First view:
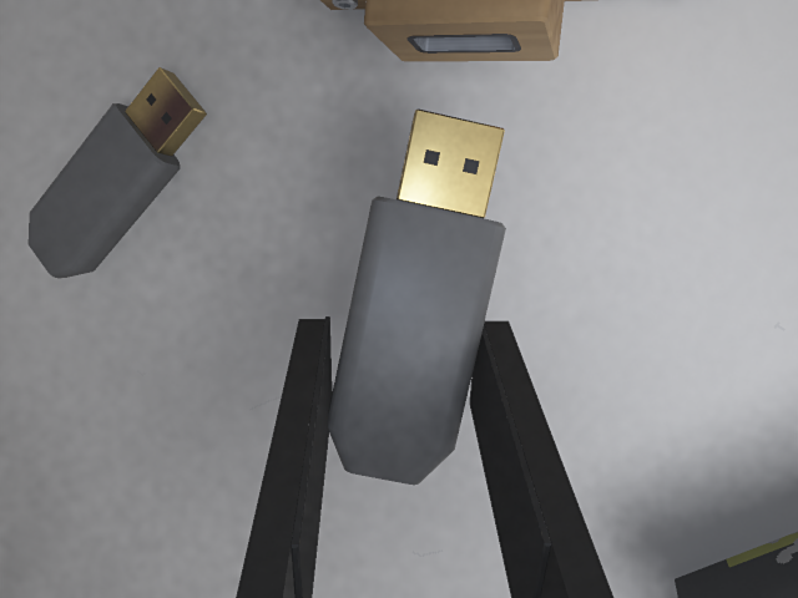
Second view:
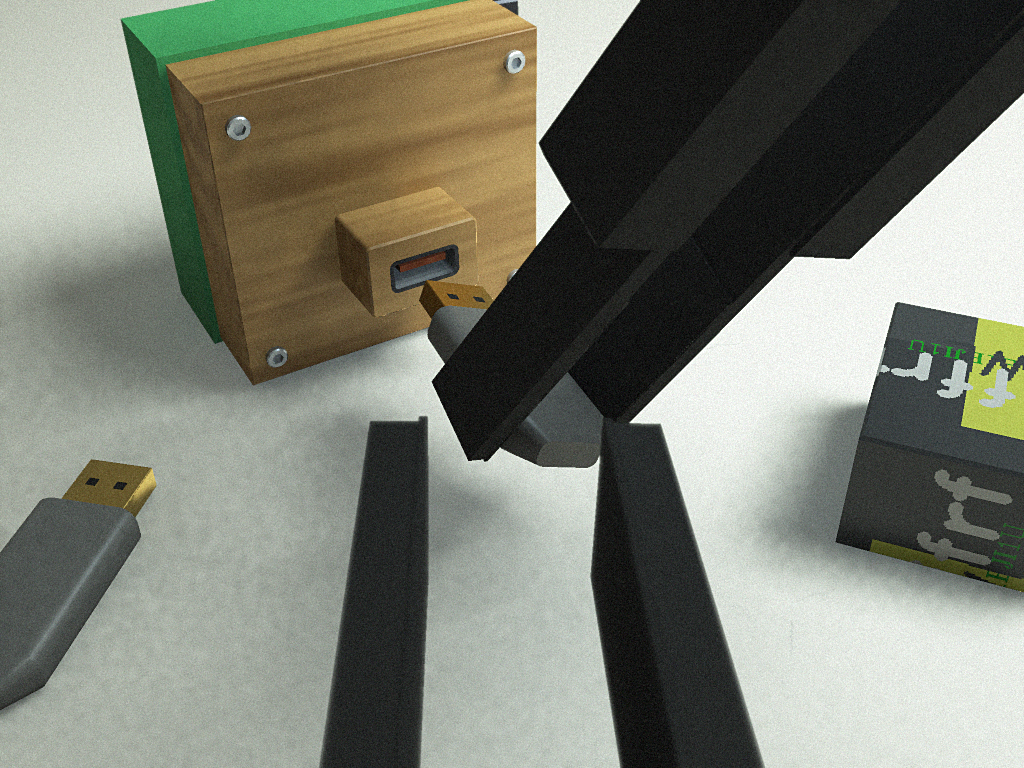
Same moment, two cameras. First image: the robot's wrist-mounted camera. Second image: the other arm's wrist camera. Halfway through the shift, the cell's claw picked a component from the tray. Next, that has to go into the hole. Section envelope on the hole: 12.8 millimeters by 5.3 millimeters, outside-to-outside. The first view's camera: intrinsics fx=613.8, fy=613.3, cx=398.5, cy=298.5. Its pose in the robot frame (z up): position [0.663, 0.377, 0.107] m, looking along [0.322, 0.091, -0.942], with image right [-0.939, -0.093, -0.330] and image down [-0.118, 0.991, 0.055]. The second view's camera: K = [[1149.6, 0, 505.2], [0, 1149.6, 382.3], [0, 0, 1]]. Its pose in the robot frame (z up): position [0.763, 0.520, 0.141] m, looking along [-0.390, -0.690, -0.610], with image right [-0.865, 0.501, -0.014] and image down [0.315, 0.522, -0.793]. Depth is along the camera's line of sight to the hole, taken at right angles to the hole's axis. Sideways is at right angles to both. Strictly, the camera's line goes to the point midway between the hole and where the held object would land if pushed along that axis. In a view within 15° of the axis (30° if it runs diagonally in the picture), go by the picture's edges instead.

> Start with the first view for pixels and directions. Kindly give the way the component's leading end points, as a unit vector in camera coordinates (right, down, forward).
[0.21, -0.97, -0.12]

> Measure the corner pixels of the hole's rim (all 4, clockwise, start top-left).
[411, 37], [509, 35], [515, 49], [423, 51]

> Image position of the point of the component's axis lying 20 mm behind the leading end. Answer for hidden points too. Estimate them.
[426, 267]

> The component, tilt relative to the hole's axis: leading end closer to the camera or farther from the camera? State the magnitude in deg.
1 degree closer

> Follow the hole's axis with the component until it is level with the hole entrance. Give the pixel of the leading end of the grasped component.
[466, 44]

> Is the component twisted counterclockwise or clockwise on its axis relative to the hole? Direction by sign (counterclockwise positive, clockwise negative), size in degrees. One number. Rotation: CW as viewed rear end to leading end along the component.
-22

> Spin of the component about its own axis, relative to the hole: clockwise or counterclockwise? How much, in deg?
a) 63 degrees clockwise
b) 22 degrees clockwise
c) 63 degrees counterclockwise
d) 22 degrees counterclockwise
b

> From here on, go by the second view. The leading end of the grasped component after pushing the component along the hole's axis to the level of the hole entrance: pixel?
[426, 268]

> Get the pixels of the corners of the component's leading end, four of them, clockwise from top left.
[425, 279], [483, 286], [475, 307], [418, 300]

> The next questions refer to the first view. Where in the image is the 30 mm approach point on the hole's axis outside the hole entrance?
[441, 270]

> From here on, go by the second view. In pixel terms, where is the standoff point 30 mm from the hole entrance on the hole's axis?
[504, 348]

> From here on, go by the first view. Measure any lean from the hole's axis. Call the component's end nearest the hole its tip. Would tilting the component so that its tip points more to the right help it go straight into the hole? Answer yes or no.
no

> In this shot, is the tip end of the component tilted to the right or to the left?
It's tilted to the right.

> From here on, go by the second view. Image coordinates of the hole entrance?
[425, 268]

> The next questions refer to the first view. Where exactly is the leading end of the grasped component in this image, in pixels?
[458, 120]

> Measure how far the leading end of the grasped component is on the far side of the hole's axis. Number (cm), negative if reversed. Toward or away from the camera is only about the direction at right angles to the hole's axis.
0.0

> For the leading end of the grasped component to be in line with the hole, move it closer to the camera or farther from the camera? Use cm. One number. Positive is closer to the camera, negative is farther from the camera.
0.0

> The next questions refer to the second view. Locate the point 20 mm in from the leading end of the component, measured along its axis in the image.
[493, 350]

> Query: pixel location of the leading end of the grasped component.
[451, 293]

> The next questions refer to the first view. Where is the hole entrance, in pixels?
[464, 43]

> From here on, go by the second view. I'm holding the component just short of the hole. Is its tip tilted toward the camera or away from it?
Away from the camera.

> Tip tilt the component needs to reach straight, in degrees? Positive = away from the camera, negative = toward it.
-4°
